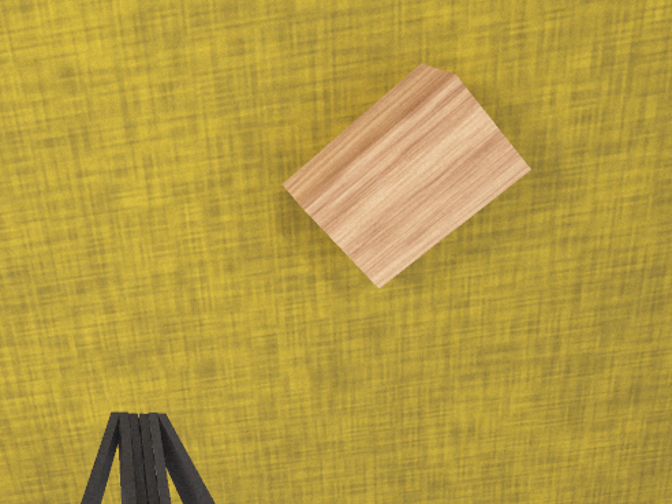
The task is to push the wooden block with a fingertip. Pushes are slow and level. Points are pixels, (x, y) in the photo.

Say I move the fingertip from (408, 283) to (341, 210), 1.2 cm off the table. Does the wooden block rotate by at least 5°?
Yes.
